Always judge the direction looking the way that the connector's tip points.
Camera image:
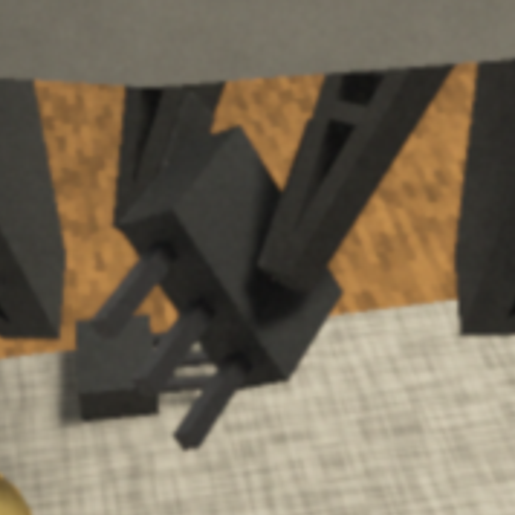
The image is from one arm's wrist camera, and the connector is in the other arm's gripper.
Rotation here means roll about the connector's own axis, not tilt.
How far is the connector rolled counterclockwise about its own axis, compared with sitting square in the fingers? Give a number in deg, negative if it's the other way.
-30
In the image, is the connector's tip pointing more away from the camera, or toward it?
Toward
